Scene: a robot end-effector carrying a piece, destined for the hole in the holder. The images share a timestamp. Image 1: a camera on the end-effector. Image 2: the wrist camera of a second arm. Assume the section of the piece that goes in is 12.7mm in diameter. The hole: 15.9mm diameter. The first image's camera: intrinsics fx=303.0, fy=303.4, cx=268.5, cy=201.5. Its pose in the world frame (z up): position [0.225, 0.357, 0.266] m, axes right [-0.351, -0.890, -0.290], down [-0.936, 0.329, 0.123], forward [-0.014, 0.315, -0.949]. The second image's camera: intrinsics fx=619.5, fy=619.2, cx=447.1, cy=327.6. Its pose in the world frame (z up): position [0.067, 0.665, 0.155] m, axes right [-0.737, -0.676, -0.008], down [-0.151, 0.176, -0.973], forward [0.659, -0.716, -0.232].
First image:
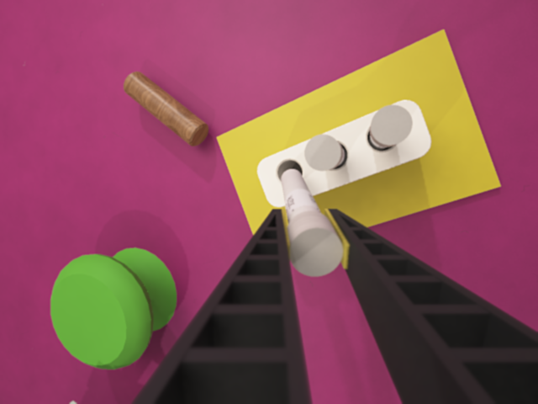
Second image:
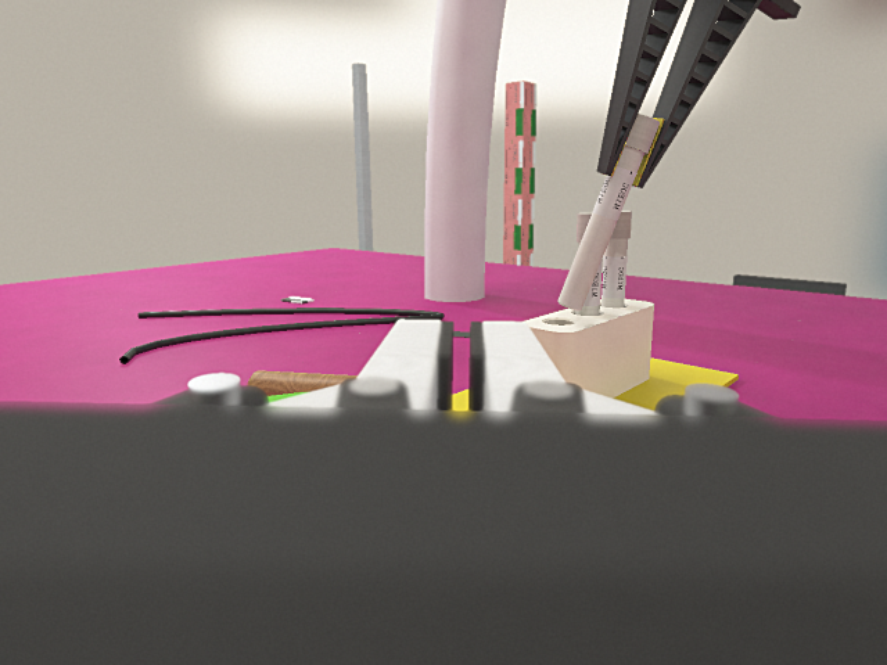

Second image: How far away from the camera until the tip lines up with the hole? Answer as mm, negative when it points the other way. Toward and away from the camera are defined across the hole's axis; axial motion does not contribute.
0.9
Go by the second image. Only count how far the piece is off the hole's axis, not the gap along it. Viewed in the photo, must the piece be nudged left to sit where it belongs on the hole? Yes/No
Yes
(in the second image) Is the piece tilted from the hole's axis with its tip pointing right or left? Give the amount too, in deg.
Left, 19 degrees
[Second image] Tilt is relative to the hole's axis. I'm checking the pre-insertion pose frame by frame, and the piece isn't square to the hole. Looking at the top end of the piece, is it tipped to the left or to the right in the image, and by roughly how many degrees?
To the right, about 19°
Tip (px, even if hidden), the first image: x=291, y=179
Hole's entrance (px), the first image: x=289, y=173
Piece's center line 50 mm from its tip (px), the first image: x=300, y=204
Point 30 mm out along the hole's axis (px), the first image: x=276, y=174
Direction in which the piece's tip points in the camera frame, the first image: [0.00, -0.29, 0.96]
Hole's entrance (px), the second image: x=559, y=321
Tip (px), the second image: x=569, y=306
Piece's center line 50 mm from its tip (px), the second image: x=606, y=212
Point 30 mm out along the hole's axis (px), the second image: x=561, y=262
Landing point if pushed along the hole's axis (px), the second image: x=568, y=322
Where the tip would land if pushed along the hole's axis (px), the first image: x=294, y=178
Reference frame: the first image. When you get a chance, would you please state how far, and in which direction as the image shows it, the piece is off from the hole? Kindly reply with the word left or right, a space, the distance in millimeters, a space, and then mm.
right 3.2 mm
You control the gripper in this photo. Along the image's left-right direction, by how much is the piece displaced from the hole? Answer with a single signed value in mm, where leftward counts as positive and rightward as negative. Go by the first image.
-3.2 mm
